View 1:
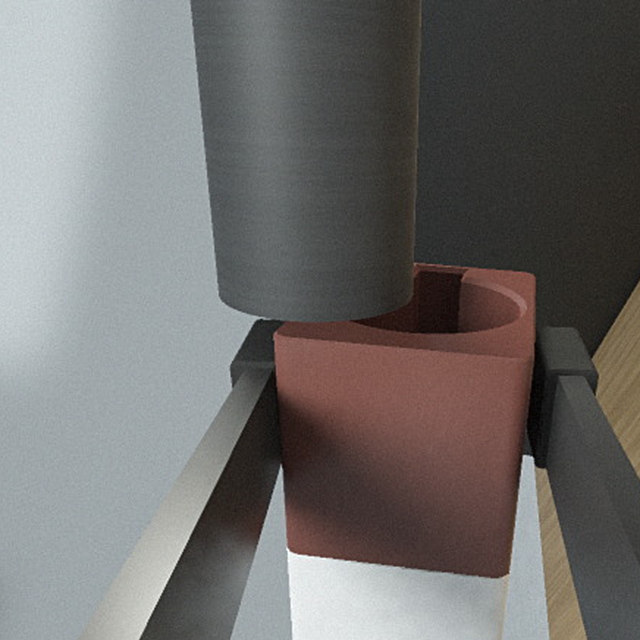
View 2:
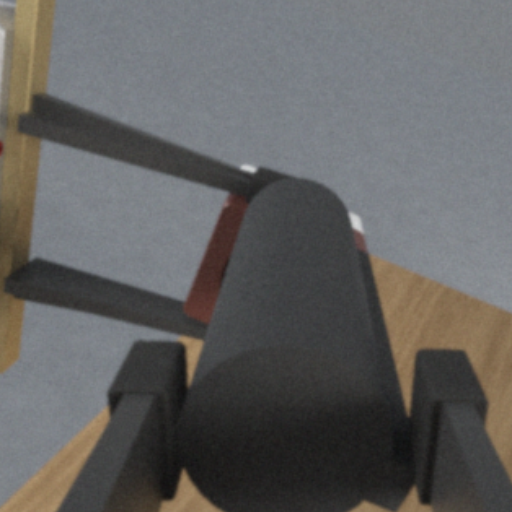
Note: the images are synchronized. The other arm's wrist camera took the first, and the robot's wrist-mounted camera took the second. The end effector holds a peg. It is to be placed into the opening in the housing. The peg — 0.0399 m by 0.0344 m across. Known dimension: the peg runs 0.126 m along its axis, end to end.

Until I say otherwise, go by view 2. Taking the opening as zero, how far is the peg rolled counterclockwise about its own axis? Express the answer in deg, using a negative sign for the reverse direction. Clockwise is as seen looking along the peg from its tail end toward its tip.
-2
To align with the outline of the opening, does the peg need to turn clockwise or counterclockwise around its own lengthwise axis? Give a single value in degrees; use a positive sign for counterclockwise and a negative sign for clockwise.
2
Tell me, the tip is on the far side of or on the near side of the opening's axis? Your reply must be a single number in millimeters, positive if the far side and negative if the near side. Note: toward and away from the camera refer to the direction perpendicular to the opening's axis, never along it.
-19.0
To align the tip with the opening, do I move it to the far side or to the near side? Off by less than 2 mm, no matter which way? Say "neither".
Far side
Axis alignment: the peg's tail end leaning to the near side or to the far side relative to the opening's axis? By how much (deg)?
0°
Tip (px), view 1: (318, 290)
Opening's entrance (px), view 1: (425, 298)
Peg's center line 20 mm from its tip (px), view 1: (314, 176)
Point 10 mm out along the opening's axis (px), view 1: (427, 243)
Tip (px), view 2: (297, 234)
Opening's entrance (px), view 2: (277, 290)
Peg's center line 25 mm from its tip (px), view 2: (296, 258)
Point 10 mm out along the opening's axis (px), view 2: (276, 301)
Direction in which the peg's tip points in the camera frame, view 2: [-0.04, -0.47, 0.88]
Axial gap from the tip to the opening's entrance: 0.2 mm
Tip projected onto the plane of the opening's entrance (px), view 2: (297, 234)
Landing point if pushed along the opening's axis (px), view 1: (318, 291)
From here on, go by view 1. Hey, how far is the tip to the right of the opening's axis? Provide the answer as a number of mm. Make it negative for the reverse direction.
-19.3
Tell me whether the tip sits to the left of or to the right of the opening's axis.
Left
